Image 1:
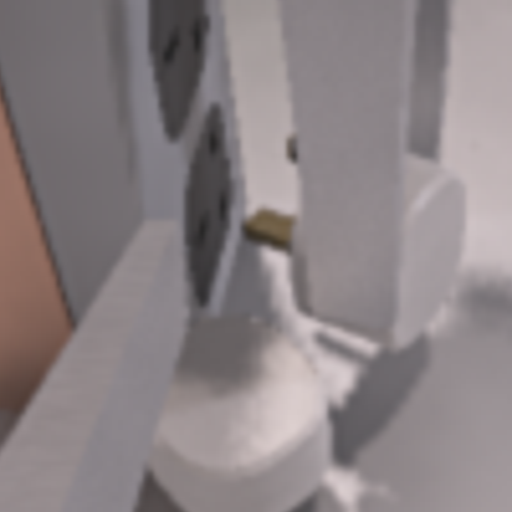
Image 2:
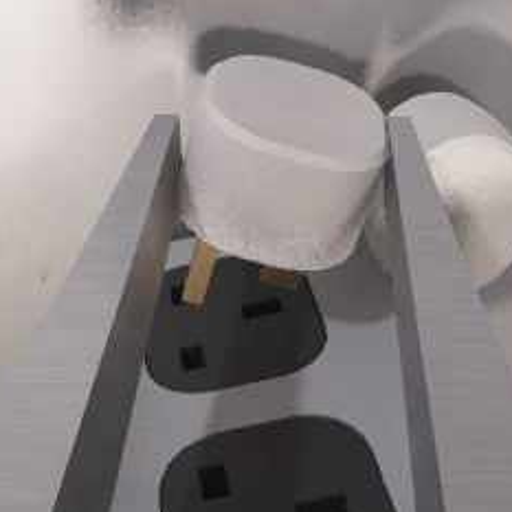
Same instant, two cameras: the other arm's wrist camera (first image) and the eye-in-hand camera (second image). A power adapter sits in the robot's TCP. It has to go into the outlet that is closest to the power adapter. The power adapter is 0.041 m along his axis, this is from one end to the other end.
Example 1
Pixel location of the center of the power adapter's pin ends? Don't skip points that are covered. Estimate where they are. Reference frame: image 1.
(269,205)
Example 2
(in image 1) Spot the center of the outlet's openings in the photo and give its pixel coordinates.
(209,206)
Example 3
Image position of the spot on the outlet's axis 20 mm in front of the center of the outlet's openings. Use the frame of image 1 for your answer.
(293,214)
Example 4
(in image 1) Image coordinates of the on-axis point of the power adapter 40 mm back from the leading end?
(426,261)
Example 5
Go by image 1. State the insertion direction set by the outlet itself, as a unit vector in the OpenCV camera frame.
[-0.99, -0.09, 0.10]
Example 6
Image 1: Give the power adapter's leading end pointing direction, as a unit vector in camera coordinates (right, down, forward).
[-0.87, -0.30, 0.38]
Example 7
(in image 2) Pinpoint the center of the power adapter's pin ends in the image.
(243,272)
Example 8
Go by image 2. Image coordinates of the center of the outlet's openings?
(229,315)
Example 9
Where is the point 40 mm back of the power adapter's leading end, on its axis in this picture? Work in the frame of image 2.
(298,108)
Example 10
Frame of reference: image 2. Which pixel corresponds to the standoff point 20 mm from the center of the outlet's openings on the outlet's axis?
(218,241)
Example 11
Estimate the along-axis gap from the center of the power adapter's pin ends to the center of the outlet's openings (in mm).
15.5 mm
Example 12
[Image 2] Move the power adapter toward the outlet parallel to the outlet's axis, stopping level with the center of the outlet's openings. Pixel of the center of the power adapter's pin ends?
(251,331)
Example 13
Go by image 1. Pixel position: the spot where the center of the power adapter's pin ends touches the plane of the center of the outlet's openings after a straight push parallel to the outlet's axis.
(202,199)
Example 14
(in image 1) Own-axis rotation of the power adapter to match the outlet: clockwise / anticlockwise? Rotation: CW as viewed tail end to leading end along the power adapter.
Anticlockwise
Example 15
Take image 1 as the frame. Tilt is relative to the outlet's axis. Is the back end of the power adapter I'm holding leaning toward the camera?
Yes.
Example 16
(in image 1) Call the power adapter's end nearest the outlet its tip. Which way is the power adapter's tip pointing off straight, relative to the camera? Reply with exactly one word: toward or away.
away
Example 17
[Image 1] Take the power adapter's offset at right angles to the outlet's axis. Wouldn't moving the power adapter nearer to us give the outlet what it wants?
No
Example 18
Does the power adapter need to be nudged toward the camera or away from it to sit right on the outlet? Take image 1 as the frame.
Away from it
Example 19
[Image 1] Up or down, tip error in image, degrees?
Up 13°
